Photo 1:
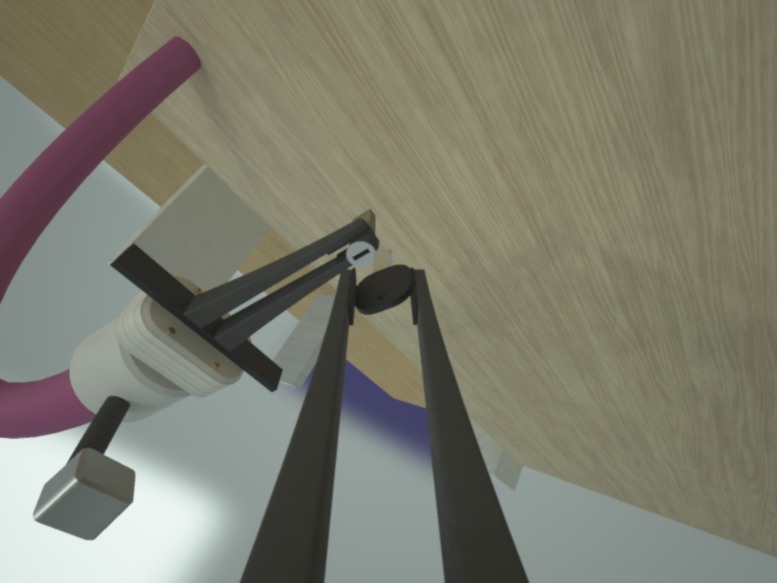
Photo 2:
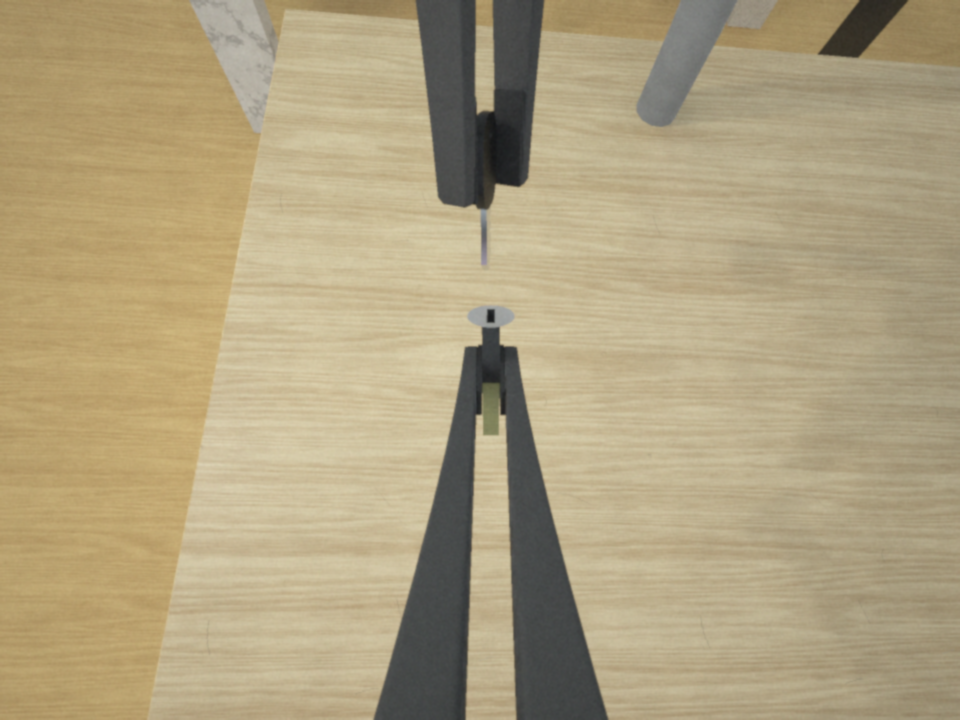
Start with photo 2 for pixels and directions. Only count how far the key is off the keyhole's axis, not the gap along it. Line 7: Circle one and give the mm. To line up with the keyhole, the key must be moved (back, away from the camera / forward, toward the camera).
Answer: Forward, toward the camera, 14.2 mm
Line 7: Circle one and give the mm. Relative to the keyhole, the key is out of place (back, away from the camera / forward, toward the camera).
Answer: Back, away from the camera, 14.2 mm
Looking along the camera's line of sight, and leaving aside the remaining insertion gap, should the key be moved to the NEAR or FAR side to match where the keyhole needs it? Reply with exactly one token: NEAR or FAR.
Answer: NEAR
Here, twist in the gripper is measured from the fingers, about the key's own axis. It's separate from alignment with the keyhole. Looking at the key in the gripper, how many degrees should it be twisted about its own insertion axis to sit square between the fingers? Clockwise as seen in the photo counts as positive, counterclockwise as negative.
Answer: 24°
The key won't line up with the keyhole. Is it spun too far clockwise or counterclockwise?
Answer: It's spun 9° too far clockwise.
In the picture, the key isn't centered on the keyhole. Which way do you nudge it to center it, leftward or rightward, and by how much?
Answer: Rightward, 1.4 mm
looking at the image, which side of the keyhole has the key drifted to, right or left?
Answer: left
